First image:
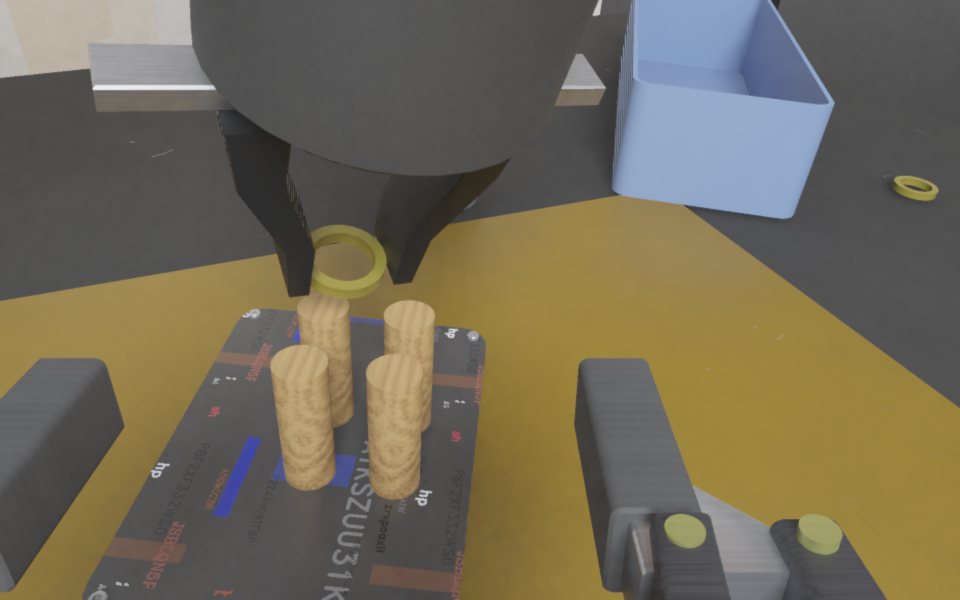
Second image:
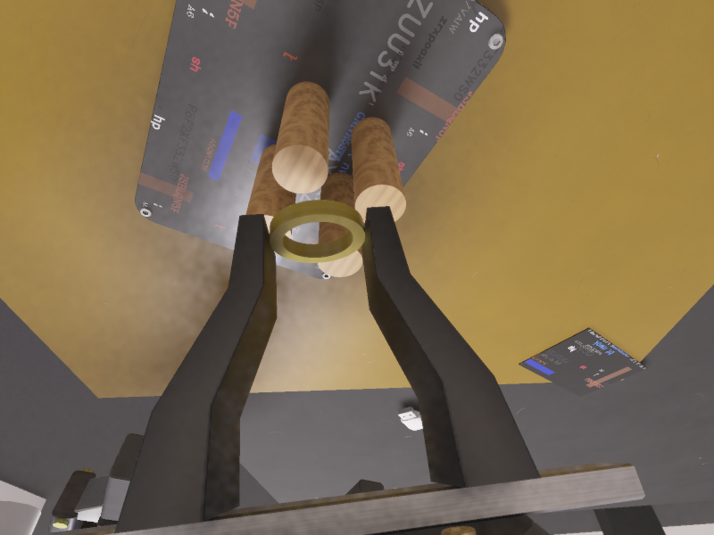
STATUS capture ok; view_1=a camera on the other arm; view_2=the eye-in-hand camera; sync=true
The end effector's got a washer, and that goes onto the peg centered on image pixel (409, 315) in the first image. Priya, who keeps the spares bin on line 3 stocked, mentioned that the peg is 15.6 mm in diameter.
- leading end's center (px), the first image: (342, 266)
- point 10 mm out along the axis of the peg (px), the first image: (409, 288)
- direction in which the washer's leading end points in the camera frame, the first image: [-0.27, 0.60, 0.76]
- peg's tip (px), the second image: (380, 206)
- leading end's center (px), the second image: (317, 226)
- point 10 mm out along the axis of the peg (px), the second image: (383, 227)
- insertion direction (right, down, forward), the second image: [-0.04, -0.71, 0.70]
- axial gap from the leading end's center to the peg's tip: 17.6 mm
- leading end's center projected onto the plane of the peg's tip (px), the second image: (319, 188)
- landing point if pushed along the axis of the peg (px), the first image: (344, 314)
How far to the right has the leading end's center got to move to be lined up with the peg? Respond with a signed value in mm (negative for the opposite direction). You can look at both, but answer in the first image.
+19.5
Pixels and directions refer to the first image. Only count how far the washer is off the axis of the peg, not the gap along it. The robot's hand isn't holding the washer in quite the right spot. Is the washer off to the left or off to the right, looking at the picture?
It's off to the left.
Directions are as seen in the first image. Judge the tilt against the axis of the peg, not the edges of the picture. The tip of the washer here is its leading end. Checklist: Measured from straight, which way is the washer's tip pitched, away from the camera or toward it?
The tip is pitched 16° away from the camera.
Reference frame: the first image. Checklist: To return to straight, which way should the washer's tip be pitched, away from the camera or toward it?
The tip should be pitched 16° toward the camera.
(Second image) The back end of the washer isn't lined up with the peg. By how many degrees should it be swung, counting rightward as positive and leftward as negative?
-4°
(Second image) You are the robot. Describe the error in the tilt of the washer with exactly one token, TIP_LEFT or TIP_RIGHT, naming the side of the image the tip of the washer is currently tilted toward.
TIP_LEFT
